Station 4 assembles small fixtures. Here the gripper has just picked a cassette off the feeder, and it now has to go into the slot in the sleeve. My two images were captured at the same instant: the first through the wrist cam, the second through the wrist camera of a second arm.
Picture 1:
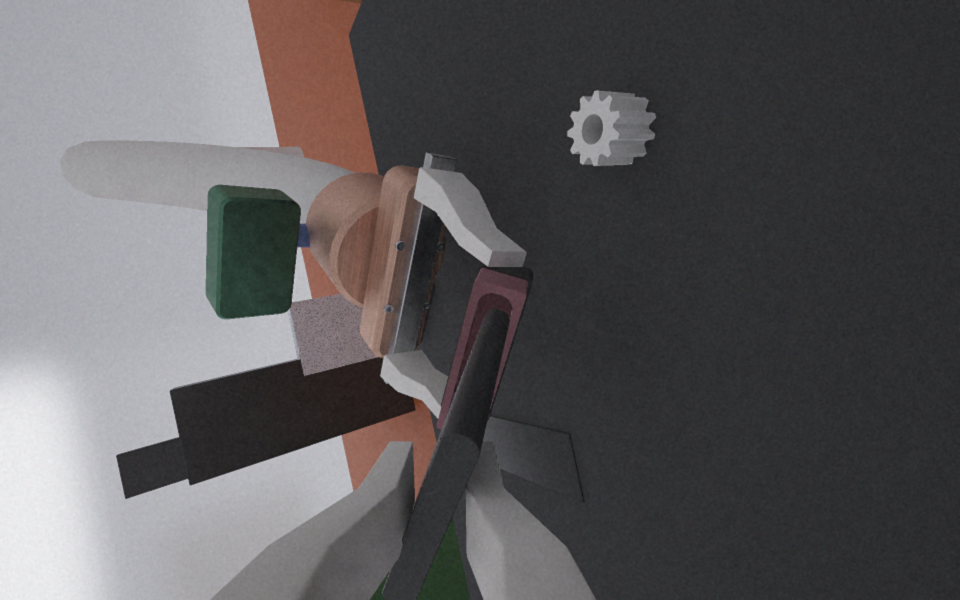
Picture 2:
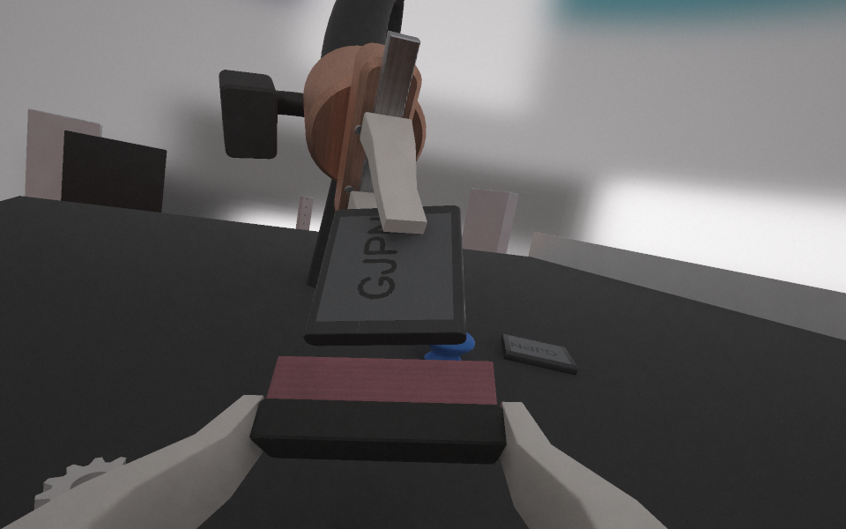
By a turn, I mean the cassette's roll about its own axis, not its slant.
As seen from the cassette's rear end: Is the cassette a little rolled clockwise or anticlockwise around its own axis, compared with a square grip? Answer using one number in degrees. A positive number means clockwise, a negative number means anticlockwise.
19.6
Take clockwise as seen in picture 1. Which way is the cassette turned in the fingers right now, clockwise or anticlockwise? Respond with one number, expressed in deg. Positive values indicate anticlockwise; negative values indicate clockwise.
-19.6
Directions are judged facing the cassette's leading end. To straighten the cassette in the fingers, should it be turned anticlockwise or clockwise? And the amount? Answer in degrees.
19.6° clockwise
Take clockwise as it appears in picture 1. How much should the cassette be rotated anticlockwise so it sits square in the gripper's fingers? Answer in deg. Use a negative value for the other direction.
19.6
